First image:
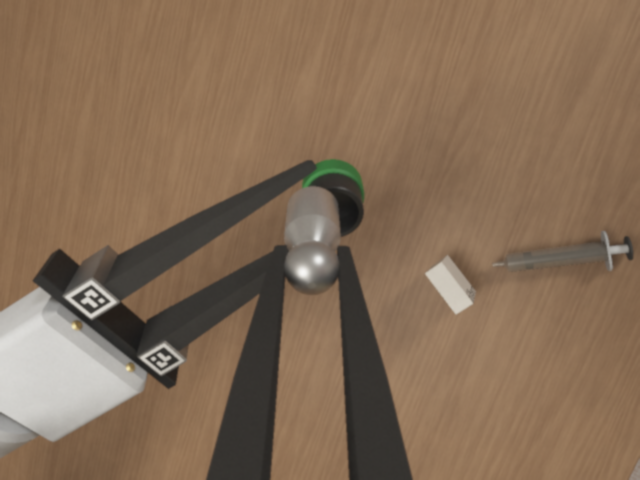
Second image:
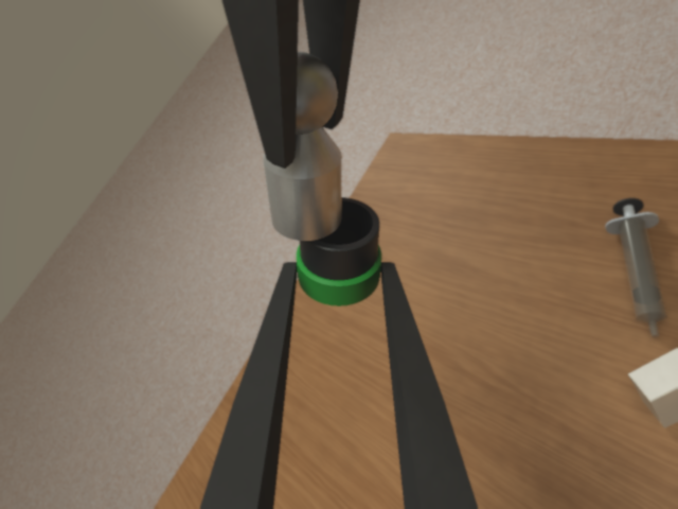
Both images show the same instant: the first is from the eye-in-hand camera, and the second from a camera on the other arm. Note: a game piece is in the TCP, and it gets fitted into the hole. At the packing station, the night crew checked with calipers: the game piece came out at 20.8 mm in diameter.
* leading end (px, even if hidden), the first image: (312, 208)
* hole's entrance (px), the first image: (334, 213)
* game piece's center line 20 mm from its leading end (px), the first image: (312, 236)
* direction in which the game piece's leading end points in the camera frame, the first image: [-0.01, -0.57, 0.82]
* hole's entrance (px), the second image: (338, 221)
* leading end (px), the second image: (306, 218)
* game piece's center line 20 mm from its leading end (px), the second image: (302, 160)
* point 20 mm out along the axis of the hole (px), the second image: (338, 167)
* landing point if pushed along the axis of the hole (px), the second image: (307, 231)
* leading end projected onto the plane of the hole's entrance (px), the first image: (312, 201)

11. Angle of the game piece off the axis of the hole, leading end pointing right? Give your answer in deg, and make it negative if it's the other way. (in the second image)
0

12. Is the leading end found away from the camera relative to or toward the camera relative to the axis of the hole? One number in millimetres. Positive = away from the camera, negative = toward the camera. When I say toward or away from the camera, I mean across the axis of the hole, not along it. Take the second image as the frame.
-4.4

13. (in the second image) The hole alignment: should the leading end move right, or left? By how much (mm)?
9.8 mm right

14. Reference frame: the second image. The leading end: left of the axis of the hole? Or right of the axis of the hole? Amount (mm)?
9.8 mm left
